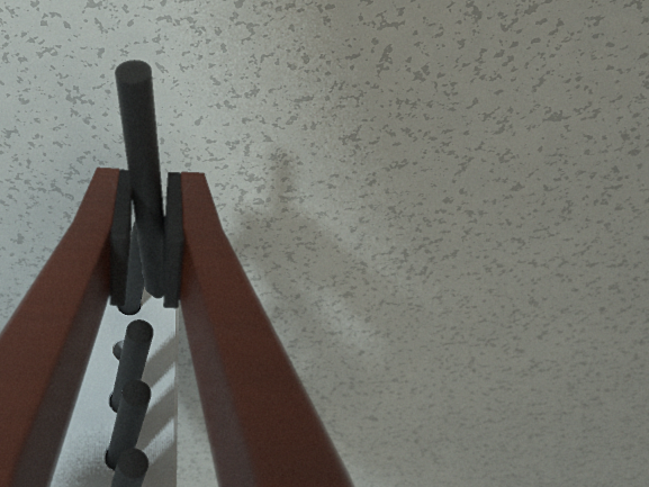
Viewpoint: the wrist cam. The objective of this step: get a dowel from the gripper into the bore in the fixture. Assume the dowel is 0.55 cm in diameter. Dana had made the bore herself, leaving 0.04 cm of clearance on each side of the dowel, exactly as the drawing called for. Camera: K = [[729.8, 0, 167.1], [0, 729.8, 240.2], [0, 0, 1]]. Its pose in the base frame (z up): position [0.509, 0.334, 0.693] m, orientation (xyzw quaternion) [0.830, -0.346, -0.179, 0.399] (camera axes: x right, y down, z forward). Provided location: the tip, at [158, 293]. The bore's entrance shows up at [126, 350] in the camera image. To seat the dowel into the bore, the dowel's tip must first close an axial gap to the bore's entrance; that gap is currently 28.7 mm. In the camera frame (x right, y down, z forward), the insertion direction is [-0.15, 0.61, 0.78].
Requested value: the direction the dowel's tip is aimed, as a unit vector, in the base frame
[-0.68, -0.73, 0.00]
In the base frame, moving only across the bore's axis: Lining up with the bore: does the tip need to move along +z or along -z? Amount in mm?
-z, 1.9 mm
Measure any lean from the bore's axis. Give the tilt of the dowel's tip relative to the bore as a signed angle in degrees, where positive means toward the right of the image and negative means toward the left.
+12°
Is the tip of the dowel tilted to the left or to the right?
The tip is tilted to the right.
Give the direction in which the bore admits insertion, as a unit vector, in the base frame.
[-0.82, -0.58, 0.00]
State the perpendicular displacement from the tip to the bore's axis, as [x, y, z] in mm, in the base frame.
[-2.2, 3.1, -1.9]
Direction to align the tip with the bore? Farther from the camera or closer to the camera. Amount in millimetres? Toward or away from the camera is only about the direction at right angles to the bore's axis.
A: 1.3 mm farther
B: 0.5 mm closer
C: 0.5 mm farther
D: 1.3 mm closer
A
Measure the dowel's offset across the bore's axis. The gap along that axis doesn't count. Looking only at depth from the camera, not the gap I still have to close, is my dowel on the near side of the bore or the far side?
It's on the near side.
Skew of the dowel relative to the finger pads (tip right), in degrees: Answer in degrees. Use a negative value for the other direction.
+6
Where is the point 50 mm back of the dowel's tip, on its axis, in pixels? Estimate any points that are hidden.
[138, 116]
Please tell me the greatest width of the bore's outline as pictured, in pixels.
25 px
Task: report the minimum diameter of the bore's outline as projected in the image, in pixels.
22 px
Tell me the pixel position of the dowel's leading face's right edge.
[164, 294]
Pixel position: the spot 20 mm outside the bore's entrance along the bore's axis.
[136, 306]
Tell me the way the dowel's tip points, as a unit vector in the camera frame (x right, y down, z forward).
[0.05, 0.62, 0.78]
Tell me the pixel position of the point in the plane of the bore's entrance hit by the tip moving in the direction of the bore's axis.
[141, 358]
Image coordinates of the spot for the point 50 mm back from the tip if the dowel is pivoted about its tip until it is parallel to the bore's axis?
[203, 119]
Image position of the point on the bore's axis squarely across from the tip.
[141, 284]
